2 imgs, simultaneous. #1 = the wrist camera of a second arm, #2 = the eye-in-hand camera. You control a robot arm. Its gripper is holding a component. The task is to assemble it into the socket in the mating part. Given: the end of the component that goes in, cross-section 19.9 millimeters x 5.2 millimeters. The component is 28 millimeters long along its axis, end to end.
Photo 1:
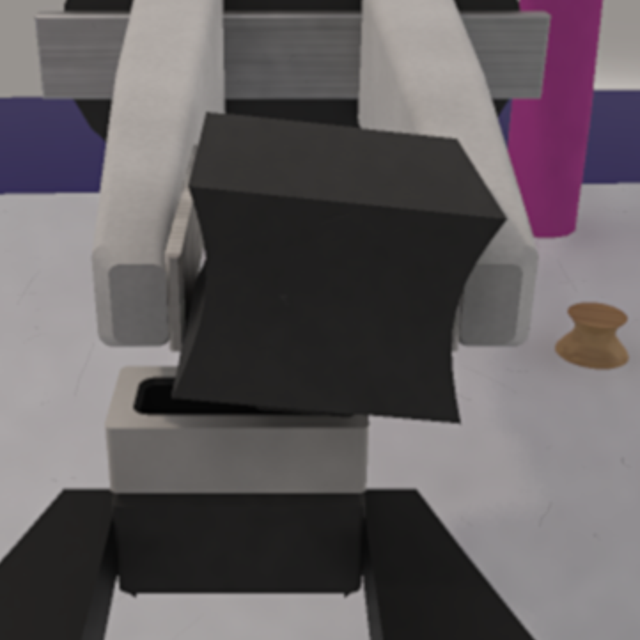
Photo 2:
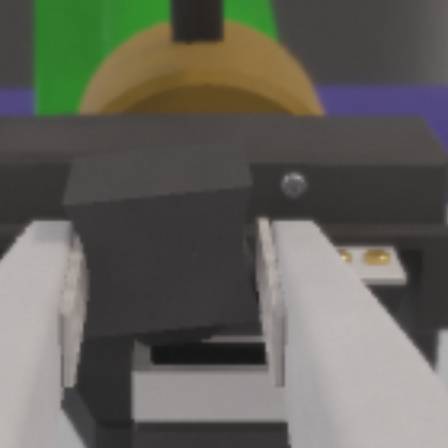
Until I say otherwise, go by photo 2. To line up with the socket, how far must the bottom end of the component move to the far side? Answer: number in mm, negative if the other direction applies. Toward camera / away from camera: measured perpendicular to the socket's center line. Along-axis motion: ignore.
-3.3

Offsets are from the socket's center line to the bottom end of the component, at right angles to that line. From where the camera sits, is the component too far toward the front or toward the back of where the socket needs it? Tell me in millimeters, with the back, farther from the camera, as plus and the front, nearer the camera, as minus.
+3.3 mm

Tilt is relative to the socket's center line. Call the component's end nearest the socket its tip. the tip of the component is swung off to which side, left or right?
right
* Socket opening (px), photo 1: (238, 395)
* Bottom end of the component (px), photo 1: (304, 407)
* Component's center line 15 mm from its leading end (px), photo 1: (322, 280)
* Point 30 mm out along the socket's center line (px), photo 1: (234, 130)
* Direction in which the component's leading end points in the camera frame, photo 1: [-0.11, 0.90, 0.41]
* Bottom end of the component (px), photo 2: (177, 340)
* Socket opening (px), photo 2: (224, 353)
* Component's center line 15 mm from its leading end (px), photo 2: (167, 250)
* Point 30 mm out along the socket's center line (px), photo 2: (227, 165)
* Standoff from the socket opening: 0.7 mm
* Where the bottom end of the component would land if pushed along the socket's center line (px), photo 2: (177, 344)
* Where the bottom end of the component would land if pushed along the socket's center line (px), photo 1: (304, 412)

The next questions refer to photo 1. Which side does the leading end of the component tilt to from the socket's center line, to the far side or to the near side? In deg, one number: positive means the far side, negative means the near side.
0
